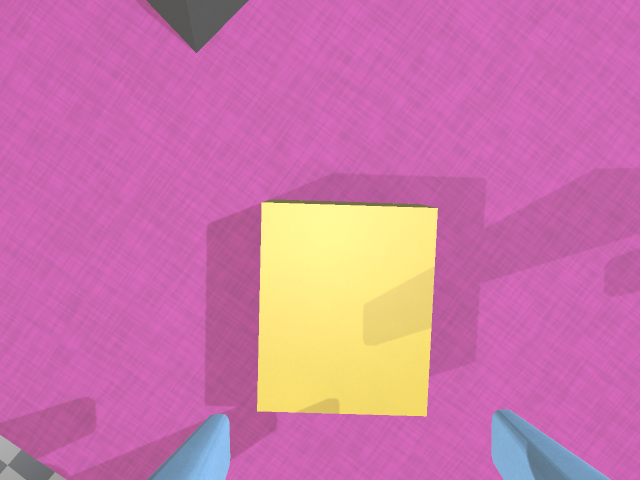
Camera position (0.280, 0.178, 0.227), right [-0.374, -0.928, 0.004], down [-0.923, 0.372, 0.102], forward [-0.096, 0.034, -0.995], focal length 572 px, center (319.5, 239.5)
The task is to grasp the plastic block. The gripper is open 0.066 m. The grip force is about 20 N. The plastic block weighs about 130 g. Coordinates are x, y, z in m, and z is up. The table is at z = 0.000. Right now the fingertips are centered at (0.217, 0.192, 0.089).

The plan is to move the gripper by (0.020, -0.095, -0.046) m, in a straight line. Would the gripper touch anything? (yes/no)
no

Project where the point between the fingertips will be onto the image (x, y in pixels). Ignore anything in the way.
(598, 212)

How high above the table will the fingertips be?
0.042 m

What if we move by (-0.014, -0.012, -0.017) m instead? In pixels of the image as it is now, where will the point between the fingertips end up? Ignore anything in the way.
(414, 441)

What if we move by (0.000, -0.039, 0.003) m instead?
(510, 386)

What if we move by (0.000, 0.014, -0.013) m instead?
(309, 434)
